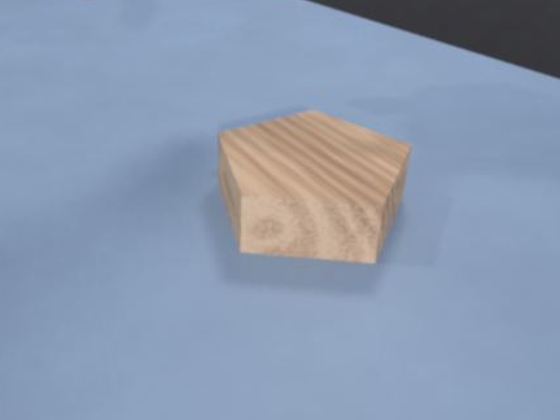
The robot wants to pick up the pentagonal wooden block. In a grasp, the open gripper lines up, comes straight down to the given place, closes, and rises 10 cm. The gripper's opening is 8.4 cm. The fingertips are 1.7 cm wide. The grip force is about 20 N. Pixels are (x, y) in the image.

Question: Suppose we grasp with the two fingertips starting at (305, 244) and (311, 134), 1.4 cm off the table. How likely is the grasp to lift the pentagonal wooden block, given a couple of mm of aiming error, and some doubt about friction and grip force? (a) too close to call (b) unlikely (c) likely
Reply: a
